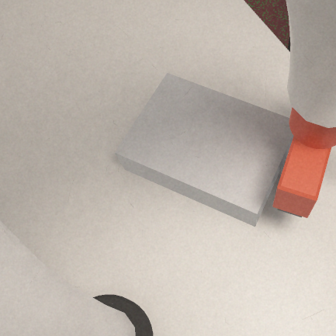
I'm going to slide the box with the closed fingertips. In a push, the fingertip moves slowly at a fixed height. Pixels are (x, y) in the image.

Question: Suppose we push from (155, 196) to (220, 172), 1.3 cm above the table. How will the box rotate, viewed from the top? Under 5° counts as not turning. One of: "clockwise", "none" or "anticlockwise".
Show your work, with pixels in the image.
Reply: In the image, it goes mostly right.
The center of mass is at (209, 146).
The push's line passes below the center of mass.
Pushing right, below the center of mass, turns it counterclockwise.
Answer: anticlockwise
